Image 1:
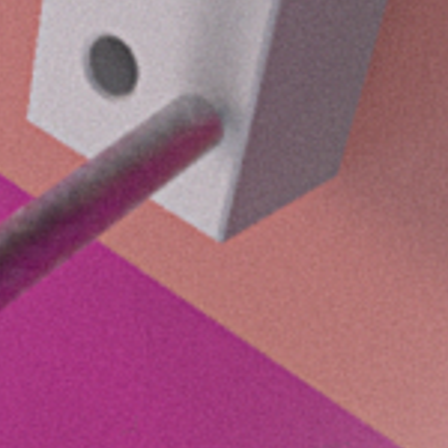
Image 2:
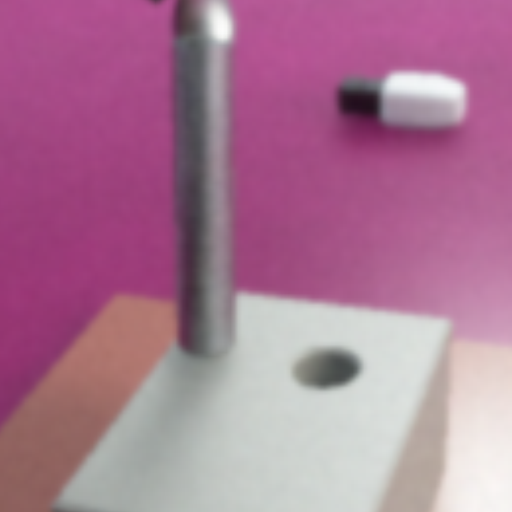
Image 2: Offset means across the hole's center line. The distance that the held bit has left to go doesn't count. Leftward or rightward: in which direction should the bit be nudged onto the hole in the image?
Rightward

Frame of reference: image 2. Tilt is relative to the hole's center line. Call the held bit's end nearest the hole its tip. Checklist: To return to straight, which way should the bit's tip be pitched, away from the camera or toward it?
The tip should be pitched 11° away from the camera.

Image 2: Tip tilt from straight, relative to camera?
11° toward the camera.

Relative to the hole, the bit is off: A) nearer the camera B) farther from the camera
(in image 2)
B

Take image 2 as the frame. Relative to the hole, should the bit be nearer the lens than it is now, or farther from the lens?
Nearer

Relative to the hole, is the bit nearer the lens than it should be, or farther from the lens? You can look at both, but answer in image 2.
Farther

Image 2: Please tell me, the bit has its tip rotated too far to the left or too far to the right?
Too far to the left.

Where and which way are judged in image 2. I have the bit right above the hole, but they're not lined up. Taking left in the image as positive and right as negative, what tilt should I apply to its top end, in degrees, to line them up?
4°
